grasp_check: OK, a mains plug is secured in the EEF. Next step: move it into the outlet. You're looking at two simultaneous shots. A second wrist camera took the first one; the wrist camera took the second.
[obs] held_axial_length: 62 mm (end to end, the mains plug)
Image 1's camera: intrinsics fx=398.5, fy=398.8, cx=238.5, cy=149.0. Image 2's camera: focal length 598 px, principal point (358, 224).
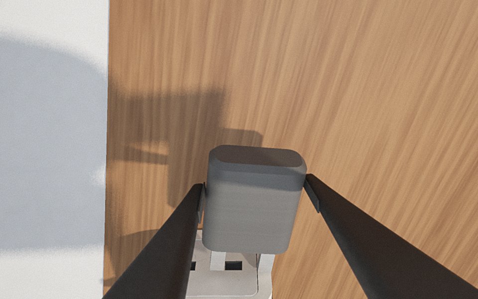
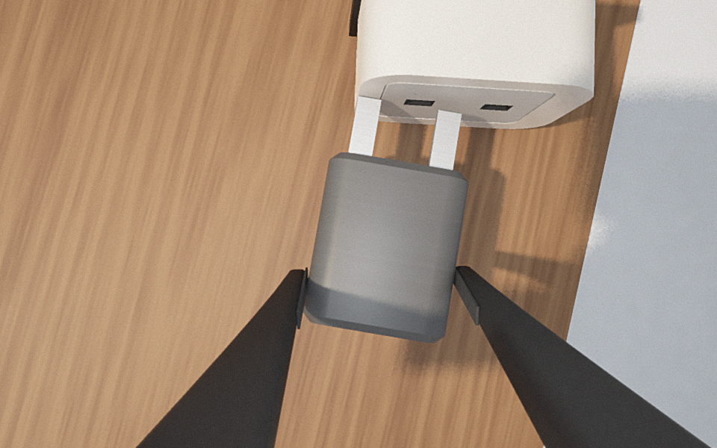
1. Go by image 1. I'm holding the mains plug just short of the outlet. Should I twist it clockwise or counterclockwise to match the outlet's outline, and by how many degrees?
Clockwise, 3 degrees.

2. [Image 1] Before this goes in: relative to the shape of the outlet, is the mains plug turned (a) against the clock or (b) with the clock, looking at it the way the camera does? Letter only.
a

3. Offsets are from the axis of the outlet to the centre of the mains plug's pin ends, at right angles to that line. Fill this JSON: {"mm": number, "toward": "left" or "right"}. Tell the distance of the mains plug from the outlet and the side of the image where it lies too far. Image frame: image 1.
{"mm": 13.9, "toward": "right"}

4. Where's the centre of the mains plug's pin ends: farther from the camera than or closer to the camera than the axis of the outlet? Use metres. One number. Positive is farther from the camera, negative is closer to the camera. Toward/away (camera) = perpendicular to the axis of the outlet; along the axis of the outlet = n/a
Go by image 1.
-0.0047

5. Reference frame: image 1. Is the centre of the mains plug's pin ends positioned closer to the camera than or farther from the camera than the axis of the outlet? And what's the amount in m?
Closer, 0.0047 m

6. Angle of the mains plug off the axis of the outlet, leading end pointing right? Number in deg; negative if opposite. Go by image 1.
-7

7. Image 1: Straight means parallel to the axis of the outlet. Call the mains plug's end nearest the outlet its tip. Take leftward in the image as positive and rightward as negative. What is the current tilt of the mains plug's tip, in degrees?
7°
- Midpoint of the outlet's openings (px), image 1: (210, 265)
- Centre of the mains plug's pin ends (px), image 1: (240, 268)
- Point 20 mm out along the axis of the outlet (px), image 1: (207, 233)
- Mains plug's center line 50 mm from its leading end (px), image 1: (254, 180)
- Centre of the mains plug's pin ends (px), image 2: (409, 105)
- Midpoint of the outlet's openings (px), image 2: (457, 105)
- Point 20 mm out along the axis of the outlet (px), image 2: (455, 175)
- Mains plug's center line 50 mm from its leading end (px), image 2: (379, 286)
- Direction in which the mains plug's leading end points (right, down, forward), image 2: [0.17, -0.98, 0.08]
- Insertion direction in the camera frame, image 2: [0.04, -1.00, 0.06]
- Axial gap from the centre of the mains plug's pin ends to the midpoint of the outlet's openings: 0.0019 m
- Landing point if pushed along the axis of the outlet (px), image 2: (409, 98)
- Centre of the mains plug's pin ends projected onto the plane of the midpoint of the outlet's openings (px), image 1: (240, 271)
